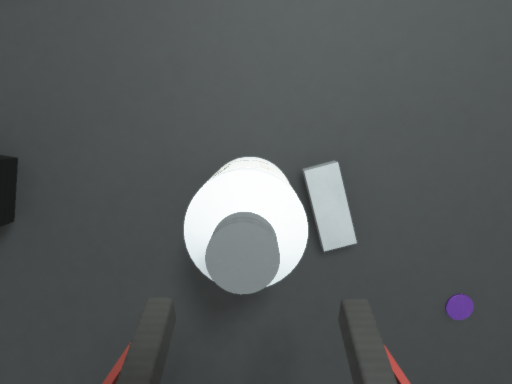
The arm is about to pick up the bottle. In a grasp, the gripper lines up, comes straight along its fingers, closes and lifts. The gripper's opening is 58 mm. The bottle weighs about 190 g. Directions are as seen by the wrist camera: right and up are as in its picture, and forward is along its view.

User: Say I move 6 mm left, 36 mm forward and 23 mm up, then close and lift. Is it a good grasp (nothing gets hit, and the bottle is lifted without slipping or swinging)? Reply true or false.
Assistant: true
